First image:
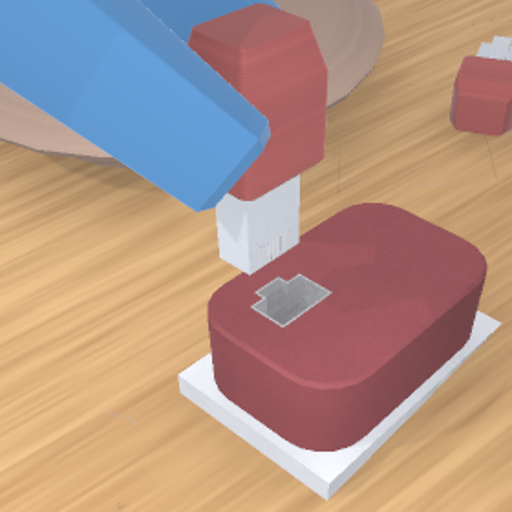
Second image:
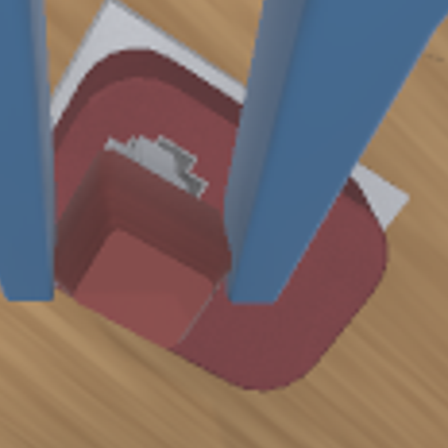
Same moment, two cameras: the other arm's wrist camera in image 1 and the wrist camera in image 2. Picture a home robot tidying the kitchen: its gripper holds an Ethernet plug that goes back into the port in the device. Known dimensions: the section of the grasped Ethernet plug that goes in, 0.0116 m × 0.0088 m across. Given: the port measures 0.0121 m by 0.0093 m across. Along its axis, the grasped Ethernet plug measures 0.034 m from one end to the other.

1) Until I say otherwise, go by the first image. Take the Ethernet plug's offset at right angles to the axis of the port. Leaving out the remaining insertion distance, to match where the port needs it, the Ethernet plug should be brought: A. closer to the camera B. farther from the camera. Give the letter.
B
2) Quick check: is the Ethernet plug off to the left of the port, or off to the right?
It's off to the left.
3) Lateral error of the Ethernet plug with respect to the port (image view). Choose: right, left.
Left
